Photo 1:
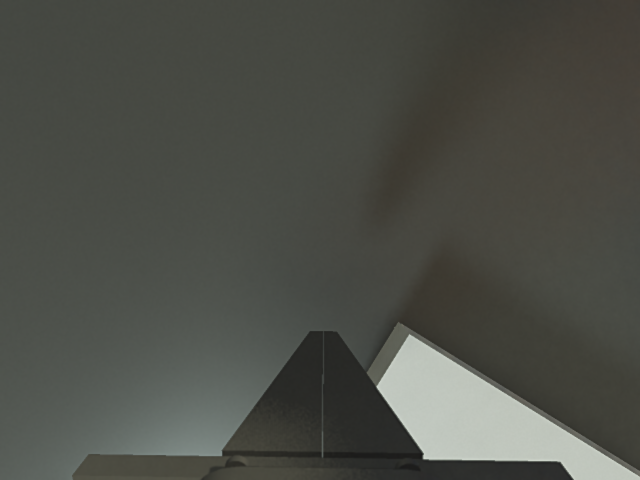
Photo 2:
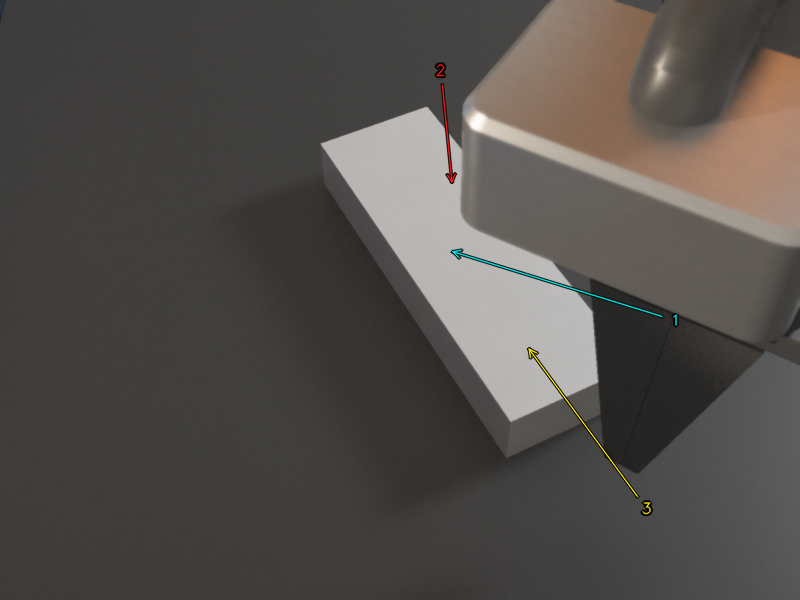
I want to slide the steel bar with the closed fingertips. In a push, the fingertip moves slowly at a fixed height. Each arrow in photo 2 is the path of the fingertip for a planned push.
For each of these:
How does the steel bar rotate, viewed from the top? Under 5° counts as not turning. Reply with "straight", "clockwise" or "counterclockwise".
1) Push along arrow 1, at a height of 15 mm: clockwise
